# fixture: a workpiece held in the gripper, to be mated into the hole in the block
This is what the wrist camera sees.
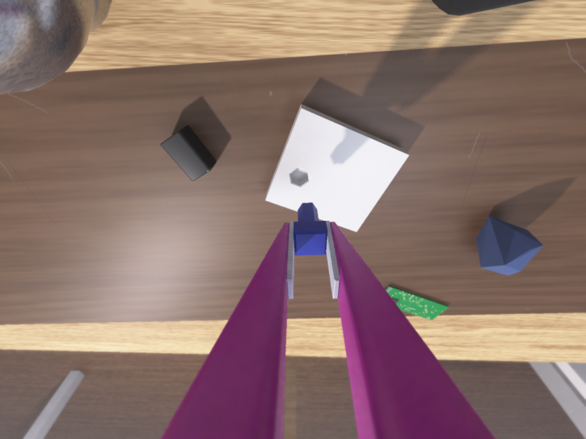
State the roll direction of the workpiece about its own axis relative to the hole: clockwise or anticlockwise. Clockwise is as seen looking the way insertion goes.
anticlockwise
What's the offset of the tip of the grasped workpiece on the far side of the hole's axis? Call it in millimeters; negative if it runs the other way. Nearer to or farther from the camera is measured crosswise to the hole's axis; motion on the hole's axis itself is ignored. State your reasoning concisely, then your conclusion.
Tip at (307, 209), hole at (299, 177)
Gap along the axis ≈ 22.2 mm
Pushed straight in, it lands at (306, 190)
Its miss has a component of 13.9 px further from the camera
Scale that way ≈ 1.45 px/mm
Offset = 13.9 / 1.45 = 9.6 mm
So: 9.6
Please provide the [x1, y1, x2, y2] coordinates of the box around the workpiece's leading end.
[298, 202, 316, 216]
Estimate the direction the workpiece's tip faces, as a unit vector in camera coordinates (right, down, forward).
[-0.01, -0.61, 0.79]
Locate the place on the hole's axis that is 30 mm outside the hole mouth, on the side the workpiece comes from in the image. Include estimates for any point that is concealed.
(299, 202)
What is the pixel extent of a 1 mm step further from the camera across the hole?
1.5
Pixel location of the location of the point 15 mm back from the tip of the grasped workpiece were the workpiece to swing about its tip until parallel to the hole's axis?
(308, 224)
